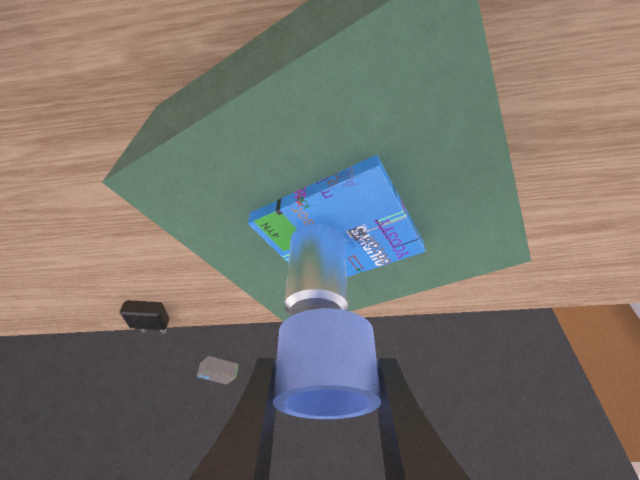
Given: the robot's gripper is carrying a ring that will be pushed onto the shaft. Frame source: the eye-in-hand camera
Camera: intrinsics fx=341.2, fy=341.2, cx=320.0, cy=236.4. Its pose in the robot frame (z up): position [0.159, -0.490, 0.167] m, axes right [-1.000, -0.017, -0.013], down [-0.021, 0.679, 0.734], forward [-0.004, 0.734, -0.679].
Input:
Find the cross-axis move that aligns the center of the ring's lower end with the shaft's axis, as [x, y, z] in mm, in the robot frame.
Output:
[3.3, 7.2, 0.0]

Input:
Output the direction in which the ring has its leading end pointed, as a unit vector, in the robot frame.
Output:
[0.01, -0.01, -1.00]

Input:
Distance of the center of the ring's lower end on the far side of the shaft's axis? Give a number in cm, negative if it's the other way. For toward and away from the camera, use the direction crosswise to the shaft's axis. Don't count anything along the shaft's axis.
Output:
-0.71

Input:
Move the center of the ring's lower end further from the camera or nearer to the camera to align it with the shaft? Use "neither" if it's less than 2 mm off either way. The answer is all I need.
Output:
Further

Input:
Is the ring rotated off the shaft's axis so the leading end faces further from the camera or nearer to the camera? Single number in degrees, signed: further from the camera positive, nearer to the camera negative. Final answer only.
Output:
0

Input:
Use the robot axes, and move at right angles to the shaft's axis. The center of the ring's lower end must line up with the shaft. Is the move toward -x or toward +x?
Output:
+x
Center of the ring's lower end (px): [326, 332]
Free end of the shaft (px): [316, 312]
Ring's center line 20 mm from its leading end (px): [326, 400]
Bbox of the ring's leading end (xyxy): [279, 308, 372, 351]
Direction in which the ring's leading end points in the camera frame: [0.00, -0.74, 0.67]
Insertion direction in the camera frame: [0.01, -0.73, 0.68]
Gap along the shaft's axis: 1.11 cm
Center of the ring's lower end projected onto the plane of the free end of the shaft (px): [326, 301]
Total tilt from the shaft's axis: 1°
